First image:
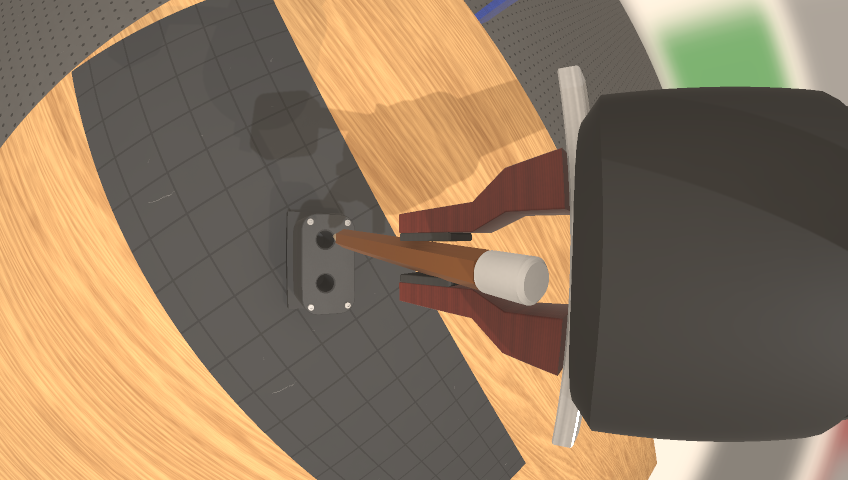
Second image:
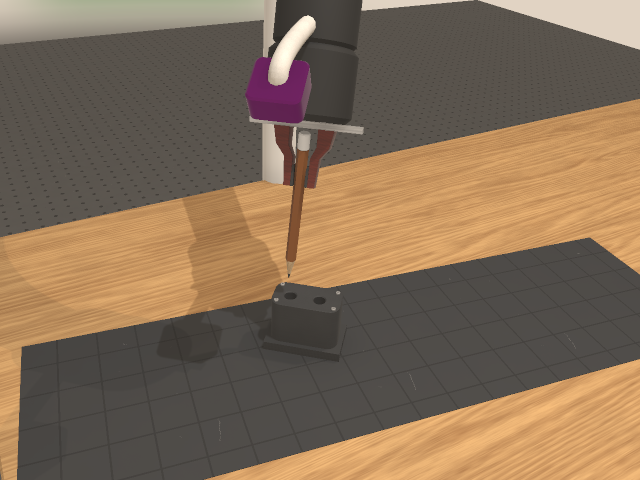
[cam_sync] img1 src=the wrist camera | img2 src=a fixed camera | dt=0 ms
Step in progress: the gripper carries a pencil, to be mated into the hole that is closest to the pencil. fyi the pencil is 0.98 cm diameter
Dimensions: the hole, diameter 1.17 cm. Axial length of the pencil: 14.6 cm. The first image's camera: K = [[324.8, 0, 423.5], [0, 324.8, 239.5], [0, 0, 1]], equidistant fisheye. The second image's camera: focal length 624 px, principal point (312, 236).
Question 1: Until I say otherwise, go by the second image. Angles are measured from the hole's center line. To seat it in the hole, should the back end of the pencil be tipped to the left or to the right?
left
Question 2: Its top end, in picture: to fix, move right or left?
left
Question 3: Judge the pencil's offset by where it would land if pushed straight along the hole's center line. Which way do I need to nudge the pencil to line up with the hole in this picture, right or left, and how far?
Right, 2.0 mm
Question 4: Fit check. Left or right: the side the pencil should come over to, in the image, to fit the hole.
Right
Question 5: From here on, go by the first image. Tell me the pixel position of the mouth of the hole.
(325, 239)
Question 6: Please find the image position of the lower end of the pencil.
(333, 235)
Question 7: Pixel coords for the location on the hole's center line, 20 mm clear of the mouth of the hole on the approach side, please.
(333, 239)
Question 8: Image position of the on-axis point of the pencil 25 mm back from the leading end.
(345, 238)
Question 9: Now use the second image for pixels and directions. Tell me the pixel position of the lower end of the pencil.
(288, 277)
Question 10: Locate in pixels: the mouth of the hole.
(290, 295)
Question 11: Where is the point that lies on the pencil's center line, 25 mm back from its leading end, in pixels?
(291, 255)
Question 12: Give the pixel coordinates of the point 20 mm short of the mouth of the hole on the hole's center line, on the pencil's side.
(290, 278)
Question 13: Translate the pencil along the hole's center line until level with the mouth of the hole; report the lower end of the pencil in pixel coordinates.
(288, 294)
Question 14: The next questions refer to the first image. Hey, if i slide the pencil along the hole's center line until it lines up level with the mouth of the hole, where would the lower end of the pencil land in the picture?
(325, 236)
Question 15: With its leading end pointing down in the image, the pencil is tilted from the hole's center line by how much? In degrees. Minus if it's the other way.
-4
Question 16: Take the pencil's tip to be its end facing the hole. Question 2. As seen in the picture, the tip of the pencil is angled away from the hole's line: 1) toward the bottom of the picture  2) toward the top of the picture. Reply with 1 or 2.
2
